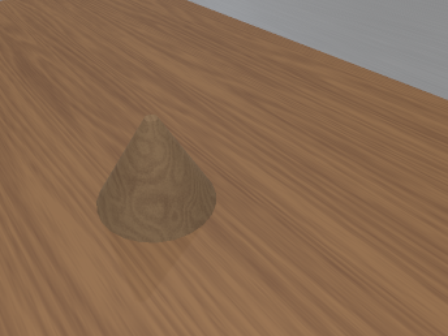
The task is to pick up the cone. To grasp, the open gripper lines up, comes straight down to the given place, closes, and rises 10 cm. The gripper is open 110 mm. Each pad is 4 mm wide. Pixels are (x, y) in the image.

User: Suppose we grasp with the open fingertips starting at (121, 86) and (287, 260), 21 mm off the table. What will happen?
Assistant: A finger catches its edge, and pushes it aside.
